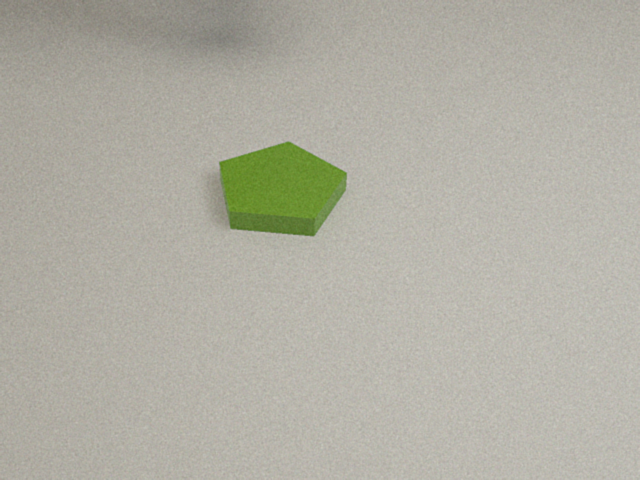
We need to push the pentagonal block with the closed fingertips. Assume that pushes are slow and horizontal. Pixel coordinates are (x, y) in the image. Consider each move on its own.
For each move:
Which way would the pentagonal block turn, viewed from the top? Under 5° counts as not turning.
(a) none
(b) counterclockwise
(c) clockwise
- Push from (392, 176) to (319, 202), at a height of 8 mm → c
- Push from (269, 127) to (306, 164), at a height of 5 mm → c
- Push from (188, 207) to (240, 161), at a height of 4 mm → c
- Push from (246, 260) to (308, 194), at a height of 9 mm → b
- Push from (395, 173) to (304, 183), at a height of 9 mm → a
